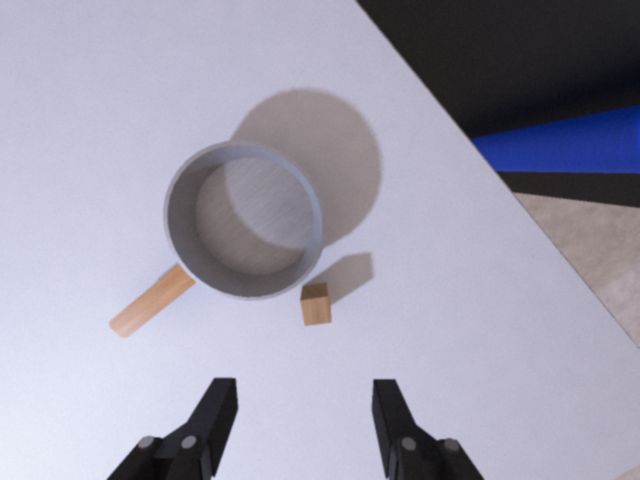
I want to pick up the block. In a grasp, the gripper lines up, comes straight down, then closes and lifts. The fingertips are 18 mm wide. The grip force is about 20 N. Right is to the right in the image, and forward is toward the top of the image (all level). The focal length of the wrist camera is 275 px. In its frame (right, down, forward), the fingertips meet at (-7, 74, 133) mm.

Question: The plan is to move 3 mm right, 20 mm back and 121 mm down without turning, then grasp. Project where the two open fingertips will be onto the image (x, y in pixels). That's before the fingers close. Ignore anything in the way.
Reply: (280, 308) and (350, 308)

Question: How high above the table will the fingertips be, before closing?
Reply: 26 mm

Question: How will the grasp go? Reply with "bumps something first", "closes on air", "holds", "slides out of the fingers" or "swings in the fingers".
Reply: holds
